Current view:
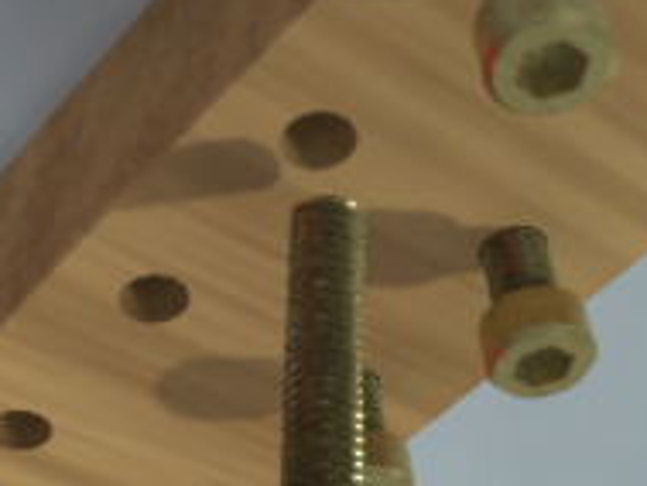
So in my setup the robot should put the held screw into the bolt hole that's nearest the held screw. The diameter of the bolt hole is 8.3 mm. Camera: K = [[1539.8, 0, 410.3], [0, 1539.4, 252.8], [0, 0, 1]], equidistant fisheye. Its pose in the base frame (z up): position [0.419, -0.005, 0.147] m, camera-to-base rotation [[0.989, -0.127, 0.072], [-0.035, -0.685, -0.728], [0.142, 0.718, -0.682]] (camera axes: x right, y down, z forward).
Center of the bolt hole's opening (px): (318, 141)
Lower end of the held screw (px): (327, 213)
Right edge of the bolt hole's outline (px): (357, 135)
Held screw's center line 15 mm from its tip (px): (324, 344)
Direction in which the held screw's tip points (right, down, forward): [0.00, -0.87, 0.49]
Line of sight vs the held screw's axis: 59 degrees
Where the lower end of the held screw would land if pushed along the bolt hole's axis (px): (320, 166)
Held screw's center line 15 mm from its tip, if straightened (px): (343, 322)
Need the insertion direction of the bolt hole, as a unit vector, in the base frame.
[0.00, 0.00, -1.00]
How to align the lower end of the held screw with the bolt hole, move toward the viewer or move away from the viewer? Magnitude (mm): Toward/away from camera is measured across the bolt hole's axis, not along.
4 mm toward
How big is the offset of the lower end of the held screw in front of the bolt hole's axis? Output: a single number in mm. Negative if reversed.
-4
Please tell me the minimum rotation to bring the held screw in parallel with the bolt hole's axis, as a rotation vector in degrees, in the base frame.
[-14, 8, 0]
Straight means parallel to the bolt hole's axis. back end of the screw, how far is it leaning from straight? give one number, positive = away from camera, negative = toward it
+14°
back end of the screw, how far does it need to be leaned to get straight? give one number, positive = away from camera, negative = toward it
-14°
